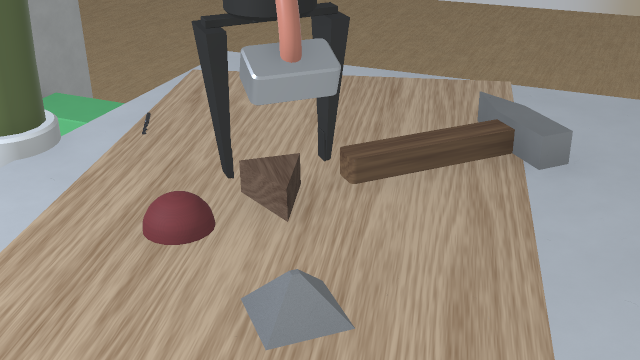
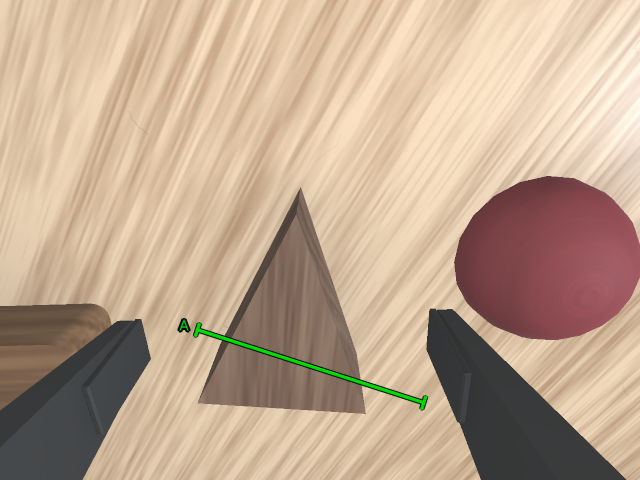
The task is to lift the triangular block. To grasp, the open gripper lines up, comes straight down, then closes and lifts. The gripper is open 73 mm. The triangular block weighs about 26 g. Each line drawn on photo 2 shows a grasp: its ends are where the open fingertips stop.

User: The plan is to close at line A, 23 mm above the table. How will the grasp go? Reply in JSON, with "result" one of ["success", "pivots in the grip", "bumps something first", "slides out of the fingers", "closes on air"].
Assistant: {"result": "success"}

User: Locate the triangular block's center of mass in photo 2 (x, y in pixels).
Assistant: (289, 323)
